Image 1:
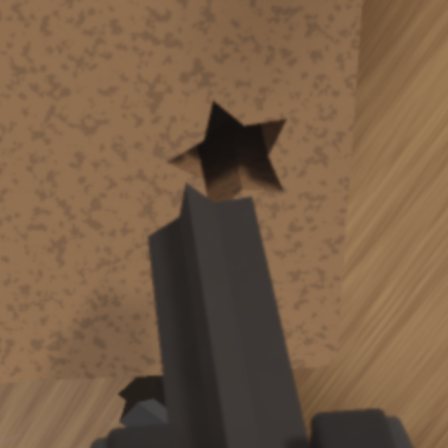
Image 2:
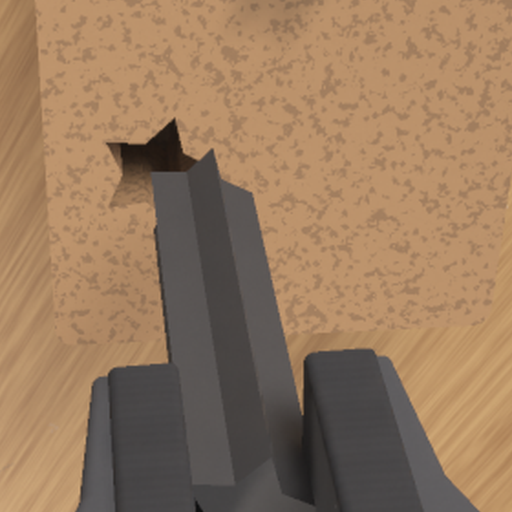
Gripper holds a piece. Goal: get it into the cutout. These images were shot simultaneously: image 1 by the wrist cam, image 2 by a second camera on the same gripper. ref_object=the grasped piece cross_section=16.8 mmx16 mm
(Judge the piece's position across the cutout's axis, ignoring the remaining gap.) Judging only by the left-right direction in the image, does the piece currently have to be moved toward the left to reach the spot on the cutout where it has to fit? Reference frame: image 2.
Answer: Yes

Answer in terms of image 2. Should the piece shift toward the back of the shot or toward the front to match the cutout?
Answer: Toward the back

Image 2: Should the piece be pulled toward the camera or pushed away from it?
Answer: pushed

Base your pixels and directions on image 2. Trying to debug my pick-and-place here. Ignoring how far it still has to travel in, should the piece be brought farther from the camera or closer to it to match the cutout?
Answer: Farther

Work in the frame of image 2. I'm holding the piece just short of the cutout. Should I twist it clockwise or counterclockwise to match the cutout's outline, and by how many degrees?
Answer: Clockwise, 2 degrees.
